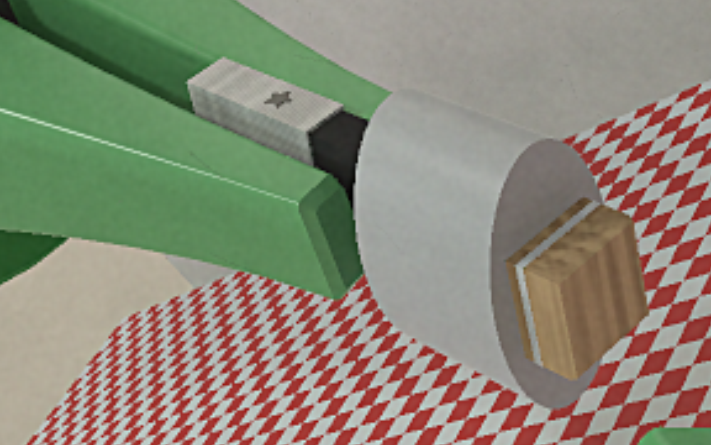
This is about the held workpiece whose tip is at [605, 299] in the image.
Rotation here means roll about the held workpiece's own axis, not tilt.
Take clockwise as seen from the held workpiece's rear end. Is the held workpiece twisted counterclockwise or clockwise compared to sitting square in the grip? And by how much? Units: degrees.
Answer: 7° counterclockwise
